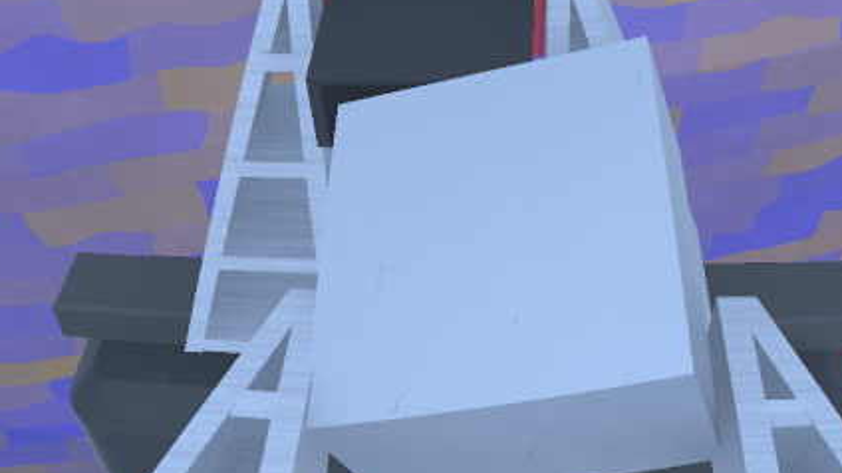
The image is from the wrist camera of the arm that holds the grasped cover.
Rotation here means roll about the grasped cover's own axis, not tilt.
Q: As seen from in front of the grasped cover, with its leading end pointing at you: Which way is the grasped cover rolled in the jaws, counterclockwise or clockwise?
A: clockwise
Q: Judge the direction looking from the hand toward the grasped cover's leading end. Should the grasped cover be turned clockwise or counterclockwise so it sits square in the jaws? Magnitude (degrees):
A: clockwise, 17 degrees
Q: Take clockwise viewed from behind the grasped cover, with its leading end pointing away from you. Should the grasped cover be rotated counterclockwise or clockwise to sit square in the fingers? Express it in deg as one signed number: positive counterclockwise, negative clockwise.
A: -17
